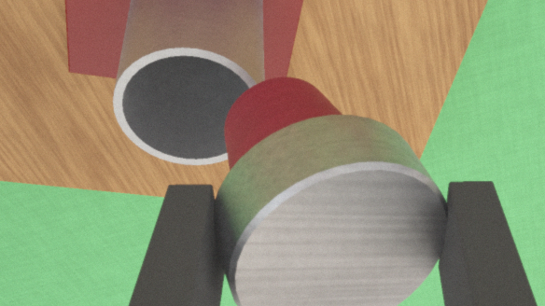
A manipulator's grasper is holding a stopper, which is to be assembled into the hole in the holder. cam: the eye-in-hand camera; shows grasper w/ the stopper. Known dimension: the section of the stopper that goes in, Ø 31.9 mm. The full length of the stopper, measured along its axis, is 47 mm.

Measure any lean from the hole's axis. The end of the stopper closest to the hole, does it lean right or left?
It leans left.
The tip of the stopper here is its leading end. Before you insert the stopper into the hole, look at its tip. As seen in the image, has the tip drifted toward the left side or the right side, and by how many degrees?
The left side, 14.0 degrees
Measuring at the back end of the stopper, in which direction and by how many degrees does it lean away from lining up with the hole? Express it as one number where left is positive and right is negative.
-14.0°
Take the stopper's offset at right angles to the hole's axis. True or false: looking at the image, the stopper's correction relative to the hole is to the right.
False
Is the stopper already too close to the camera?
Yes
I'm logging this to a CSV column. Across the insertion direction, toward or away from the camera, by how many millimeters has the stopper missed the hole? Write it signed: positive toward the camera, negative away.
5
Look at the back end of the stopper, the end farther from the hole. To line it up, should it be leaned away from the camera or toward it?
Away
